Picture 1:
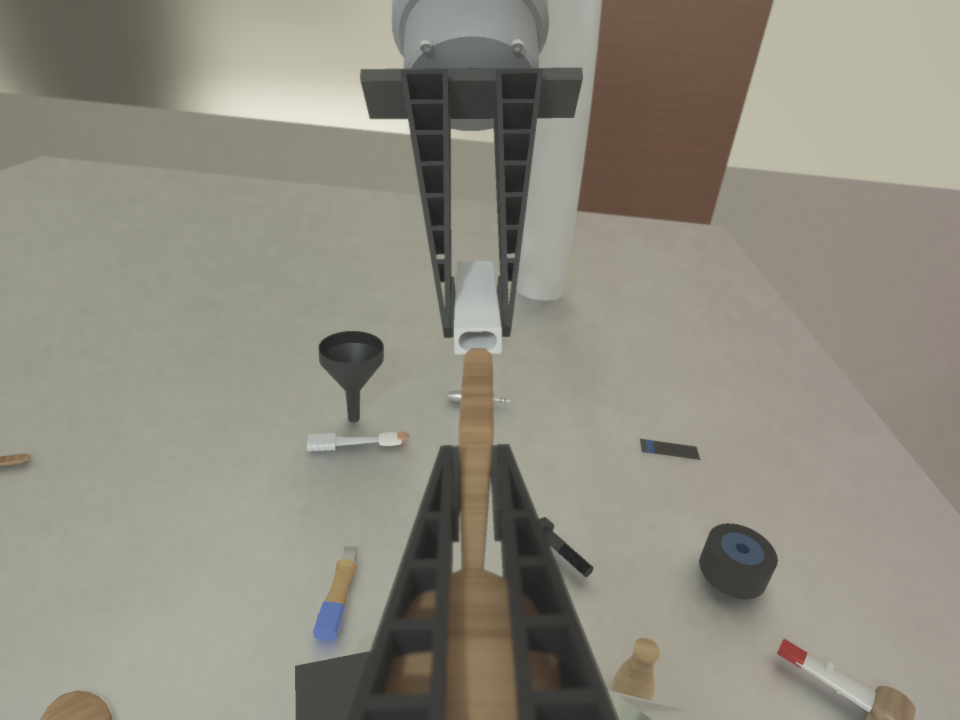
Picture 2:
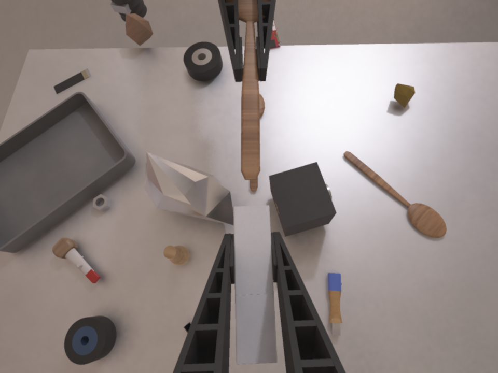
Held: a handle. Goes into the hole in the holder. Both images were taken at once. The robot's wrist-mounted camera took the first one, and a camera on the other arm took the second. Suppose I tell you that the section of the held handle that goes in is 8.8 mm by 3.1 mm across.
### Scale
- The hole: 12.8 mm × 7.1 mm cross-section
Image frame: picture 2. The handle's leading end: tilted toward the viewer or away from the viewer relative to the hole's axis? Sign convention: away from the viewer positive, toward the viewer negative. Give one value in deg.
+1

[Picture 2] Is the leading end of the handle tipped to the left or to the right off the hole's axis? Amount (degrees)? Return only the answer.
2 degrees left

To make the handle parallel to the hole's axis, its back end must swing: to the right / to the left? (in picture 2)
left

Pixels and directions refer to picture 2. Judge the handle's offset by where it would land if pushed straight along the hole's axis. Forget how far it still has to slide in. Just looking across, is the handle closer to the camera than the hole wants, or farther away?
closer

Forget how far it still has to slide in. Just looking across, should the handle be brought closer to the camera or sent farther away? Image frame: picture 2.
farther away

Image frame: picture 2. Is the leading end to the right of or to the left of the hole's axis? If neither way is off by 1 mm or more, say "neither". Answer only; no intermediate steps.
neither

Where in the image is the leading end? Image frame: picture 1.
(478, 350)

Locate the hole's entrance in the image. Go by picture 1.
(477, 340)

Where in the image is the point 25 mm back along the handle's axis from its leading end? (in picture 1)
(477, 393)

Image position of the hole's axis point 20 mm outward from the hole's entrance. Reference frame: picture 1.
(479, 372)

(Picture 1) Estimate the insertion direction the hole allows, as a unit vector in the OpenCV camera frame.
[-0.03, -0.49, 0.87]

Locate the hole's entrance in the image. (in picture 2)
(251, 208)

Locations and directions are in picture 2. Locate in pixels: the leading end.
(250, 179)

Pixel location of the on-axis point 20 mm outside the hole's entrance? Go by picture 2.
(249, 166)

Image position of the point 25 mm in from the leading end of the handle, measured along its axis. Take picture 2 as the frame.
(250, 128)

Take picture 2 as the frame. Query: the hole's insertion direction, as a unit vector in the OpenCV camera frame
[0.03, 0.95, -0.30]

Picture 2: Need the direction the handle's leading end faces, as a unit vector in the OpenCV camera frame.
[0.00, 0.96, -0.28]

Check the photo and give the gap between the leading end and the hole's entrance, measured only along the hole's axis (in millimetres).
12

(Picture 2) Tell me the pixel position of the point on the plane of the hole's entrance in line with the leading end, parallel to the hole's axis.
(251, 206)

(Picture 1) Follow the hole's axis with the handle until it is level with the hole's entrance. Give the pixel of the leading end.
(477, 331)

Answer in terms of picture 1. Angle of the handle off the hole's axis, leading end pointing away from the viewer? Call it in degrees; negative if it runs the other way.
+1

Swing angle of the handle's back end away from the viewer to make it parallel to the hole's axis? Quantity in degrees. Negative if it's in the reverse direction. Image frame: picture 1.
+1
